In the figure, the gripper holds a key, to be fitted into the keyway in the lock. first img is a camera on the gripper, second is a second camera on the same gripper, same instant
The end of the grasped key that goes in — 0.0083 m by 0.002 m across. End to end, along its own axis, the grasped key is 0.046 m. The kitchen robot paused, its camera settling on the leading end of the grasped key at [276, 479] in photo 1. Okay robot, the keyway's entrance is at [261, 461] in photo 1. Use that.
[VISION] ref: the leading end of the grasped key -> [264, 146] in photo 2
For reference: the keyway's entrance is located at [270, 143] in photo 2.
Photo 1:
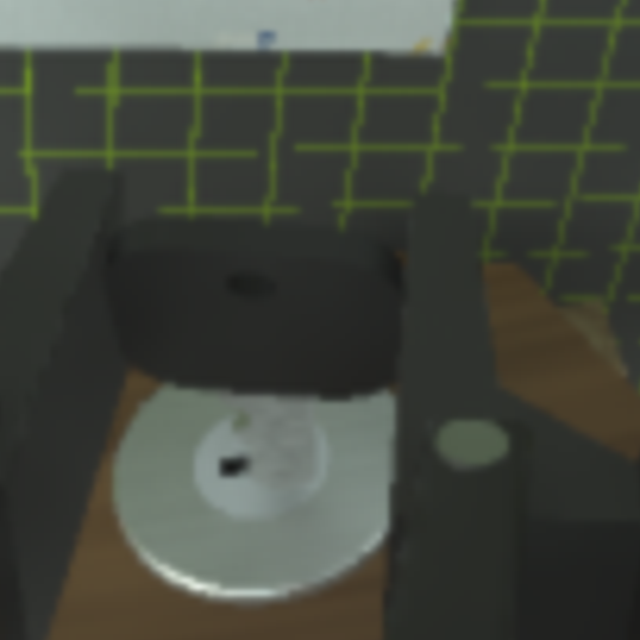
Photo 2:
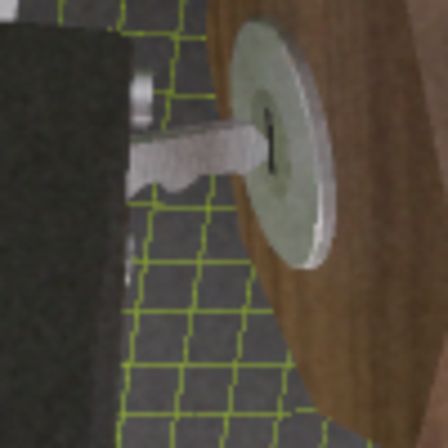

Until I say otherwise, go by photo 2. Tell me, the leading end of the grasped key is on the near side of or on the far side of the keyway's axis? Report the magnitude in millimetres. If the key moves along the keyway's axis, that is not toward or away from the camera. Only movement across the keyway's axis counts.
4 mm to the near side

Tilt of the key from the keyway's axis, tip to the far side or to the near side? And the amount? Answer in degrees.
12° to the far side

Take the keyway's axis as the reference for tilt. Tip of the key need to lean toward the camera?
Yes
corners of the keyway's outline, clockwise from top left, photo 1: [219, 459], [301, 445], [303, 463], [221, 478]
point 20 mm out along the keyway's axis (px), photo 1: [225, 342]
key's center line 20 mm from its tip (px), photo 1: [266, 390]
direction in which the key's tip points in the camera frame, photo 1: [-0.05, 0.62, 0.79]
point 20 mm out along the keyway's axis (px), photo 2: [116, 171]
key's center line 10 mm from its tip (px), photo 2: [191, 159]
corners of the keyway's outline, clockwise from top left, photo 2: [265, 107], [271, 114], [275, 178], [269, 171]
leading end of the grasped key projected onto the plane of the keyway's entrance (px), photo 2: [281, 143]
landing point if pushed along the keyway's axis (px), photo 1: [279, 491]
